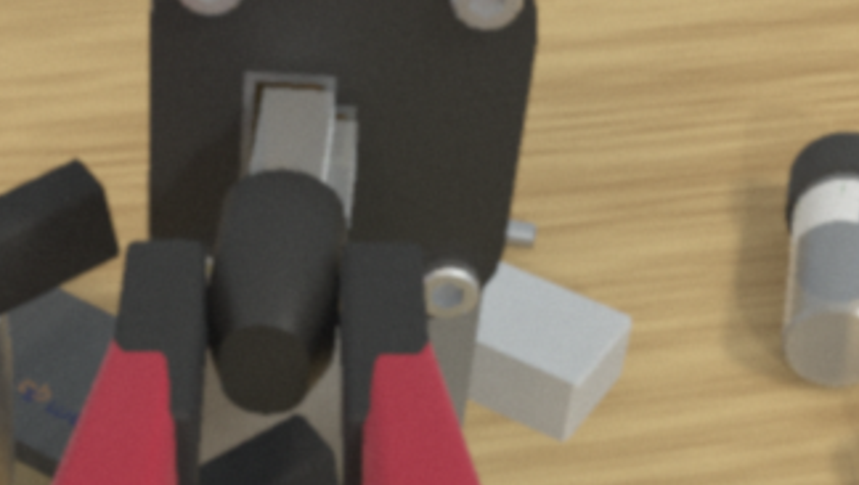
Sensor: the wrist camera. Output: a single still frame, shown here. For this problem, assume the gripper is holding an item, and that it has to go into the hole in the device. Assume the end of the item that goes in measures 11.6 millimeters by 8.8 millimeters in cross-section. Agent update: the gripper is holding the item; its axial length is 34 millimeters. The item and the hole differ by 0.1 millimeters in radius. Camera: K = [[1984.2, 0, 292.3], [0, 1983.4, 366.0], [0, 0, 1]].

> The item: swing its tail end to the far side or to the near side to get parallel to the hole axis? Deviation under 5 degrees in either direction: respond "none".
none

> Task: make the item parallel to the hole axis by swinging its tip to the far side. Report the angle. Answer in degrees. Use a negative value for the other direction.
+1

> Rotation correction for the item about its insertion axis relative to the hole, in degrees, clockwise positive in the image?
+3

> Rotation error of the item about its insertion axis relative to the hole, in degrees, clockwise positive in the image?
-3

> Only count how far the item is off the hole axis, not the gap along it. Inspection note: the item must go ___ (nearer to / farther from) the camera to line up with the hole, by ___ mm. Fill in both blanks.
Farther from, 0.7 mm

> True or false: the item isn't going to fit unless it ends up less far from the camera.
False

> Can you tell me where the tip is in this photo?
(299, 138)

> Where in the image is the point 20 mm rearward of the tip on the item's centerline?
(279, 268)

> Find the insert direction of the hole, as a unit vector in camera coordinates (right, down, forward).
[0.01, -0.66, 0.75]

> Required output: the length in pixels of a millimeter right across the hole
10.2

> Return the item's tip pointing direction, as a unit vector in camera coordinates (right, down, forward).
[0.09, -0.67, 0.74]

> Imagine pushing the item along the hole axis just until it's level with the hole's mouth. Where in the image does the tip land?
(299, 127)

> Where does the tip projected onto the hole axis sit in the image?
(286, 144)

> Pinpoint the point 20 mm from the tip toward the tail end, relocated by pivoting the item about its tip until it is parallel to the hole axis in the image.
(297, 266)

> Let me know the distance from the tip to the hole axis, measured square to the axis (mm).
1.4
